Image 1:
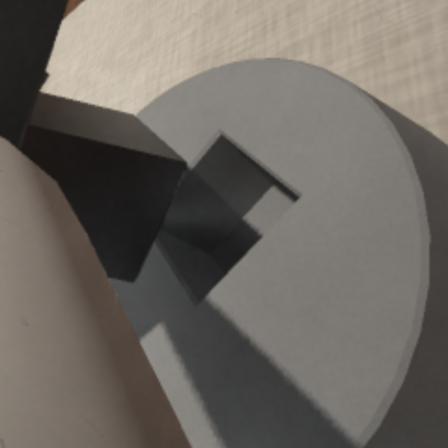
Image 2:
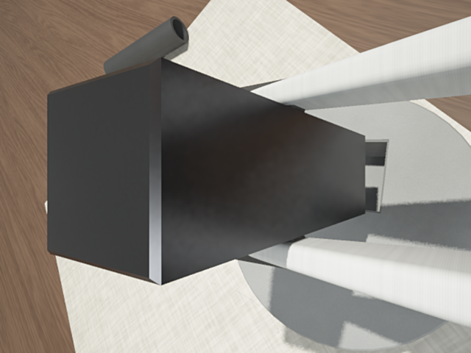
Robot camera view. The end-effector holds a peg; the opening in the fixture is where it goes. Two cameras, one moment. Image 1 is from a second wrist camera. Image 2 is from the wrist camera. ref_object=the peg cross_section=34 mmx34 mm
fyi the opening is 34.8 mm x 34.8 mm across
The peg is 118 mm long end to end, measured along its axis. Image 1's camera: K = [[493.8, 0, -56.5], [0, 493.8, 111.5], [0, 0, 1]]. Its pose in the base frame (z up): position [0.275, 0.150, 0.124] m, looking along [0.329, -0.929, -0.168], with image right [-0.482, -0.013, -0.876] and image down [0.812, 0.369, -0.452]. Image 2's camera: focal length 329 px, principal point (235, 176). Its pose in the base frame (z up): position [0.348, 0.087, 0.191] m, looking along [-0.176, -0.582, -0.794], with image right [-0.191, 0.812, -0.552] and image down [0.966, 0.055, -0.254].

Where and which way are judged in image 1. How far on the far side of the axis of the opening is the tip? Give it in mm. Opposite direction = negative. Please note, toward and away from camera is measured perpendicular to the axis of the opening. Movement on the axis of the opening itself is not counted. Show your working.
Image 1: tip at (137, 192), opening at (208, 210)
Image 2: tip at (328, 174), opening at (346, 173)
Let g be the gap along the axis, d the offset away from image 1's camera, and s the offset downward in image 1
s ≈ 4.7 mm
In image 1 it looks 16.5 mm out along the axis: 0.78 g + 0.63 d - 0.01 s = 16.5
In image 2 it looks 6.0 mm across the axis (down is positive): 0.82 d + 0.57 s = 6.0
Solving: g = 17.9 mm, d = 4.1 mm
Answer: +4.1
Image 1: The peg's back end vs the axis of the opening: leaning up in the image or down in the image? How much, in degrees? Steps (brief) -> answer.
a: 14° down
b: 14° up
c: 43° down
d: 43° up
Tip at (137, 192)
20 mm back along its center line: (67, 176)
If it were straight, that would be at (76, 160)
The difference has a component of 18.3 px down in the image
At about 3.74 px/mm, that's 18.3 / 3.74 = 4.9 mm
Its back end leans asin(4.9 / 20) = 14° that way, so its tip points up in the image
Answer: a
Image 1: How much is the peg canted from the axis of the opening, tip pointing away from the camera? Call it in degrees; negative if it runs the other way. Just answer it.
-4
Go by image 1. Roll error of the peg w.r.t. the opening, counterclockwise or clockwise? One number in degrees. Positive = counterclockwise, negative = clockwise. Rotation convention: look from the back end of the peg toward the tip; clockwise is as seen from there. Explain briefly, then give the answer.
Across its tip, its midline runs from (117, 241) to (159, 140)
Matched to the opening, that would run from (116, 239) to (161, 141)
So it's rolled about 3° counterclockwise
Answer: +3
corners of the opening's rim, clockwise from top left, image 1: (218, 132), (296, 195), (196, 301), (144, 221)
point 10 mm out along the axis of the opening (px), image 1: (178, 194)
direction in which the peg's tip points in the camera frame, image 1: [0.97, 0.23, 0.08]
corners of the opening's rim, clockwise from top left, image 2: (318, 141), (387, 141), (378, 211), (309, 203)
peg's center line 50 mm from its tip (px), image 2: (276, 174)
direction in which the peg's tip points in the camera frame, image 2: [0.58, 0.00, 0.81]
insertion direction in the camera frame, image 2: [0.55, 0.25, 0.79]
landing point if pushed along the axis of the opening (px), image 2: (339, 183)
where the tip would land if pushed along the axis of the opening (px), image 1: (190, 220)
